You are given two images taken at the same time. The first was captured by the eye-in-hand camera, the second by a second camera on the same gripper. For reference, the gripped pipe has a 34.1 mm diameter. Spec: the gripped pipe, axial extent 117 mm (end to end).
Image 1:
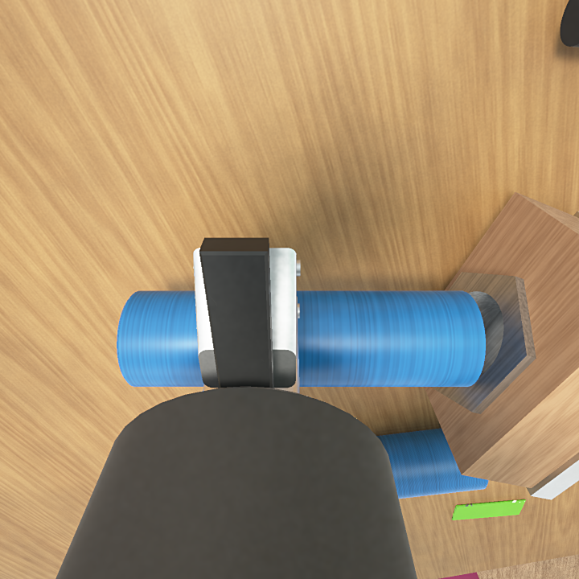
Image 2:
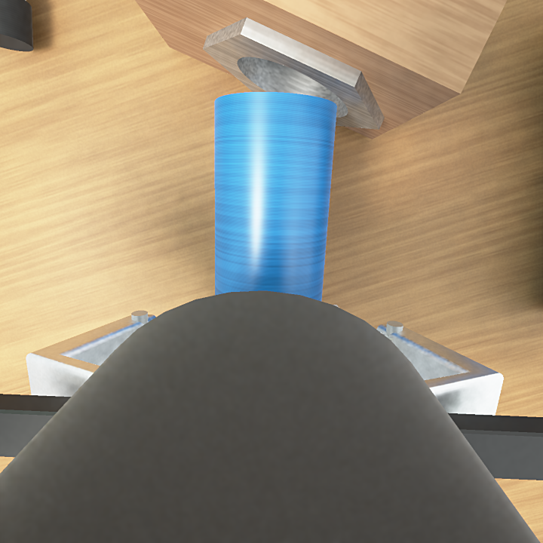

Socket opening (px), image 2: (292, 90)
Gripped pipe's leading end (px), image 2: (275, 105)
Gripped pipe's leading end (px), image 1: (461, 338)
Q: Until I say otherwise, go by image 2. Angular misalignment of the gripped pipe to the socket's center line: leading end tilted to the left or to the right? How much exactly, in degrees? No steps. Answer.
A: Left, 21°
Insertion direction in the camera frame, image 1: [0.94, 0.27, 0.23]
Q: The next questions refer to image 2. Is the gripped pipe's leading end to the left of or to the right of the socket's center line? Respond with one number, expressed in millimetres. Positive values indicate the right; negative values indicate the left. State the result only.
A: -3
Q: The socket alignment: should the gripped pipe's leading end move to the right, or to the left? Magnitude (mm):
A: Right, 3 mm
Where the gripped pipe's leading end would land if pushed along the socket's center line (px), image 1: (477, 342)
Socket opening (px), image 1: (466, 335)
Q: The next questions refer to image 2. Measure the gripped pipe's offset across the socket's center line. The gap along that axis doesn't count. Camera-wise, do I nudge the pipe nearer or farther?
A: farther
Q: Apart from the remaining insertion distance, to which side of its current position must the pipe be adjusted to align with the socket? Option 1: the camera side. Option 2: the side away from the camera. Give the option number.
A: 2
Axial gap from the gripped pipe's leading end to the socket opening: 7 mm
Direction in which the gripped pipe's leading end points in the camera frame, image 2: [0.04, -0.97, -0.26]
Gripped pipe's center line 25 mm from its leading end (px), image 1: (392, 338)
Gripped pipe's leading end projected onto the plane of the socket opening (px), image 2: (285, 80)
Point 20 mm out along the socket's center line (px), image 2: (266, 155)
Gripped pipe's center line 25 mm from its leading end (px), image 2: (272, 196)
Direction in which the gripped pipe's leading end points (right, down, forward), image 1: [1.00, 0.00, 0.00]
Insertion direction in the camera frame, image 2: [0.39, -0.90, -0.21]
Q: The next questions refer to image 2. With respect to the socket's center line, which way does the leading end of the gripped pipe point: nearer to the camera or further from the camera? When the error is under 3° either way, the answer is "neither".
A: neither
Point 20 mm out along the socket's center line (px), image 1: (421, 322)
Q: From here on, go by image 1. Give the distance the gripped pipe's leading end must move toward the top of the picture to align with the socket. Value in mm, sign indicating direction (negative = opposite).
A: 1
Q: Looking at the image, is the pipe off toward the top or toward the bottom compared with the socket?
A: It's off toward the bottom of the image.
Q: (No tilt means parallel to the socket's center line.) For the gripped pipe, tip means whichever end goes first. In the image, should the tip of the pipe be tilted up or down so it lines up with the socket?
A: down
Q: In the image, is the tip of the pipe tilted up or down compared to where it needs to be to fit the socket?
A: up
